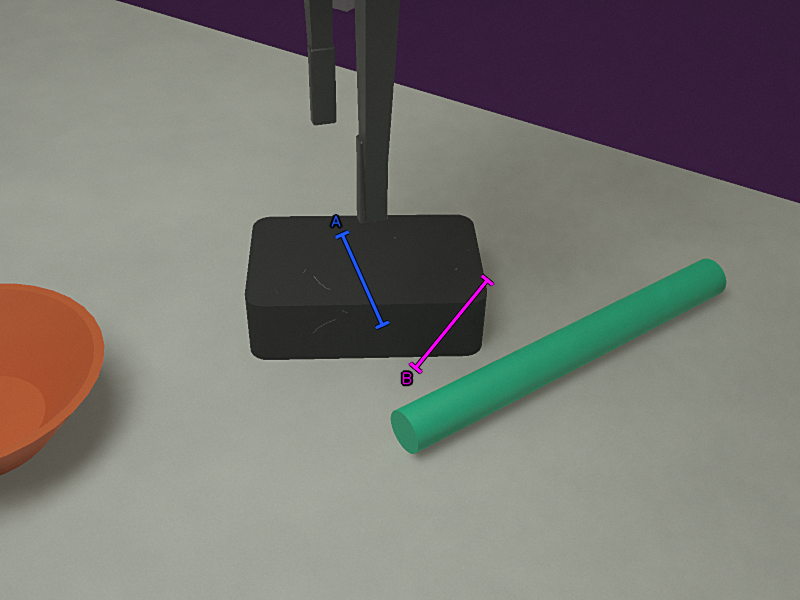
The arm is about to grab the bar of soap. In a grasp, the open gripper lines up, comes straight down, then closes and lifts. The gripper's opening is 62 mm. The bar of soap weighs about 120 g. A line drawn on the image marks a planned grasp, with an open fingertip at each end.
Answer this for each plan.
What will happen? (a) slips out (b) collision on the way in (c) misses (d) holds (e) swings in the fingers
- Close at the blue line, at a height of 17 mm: b
